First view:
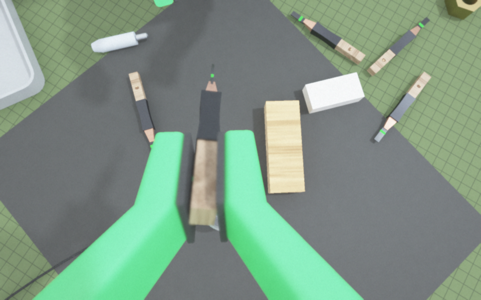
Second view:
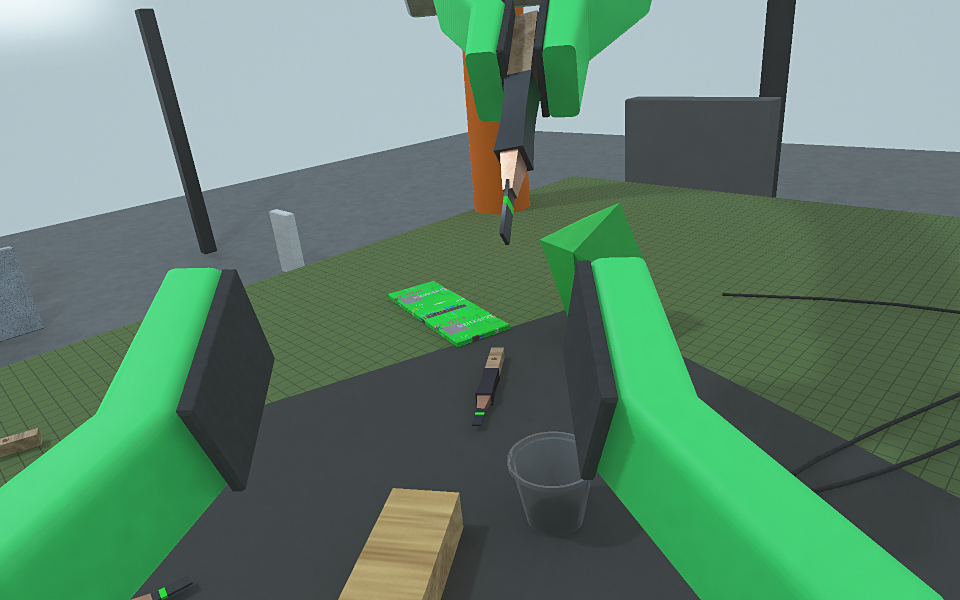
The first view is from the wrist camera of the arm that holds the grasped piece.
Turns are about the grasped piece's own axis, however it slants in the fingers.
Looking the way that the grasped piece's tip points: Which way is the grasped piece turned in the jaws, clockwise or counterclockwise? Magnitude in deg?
clockwise, 10°
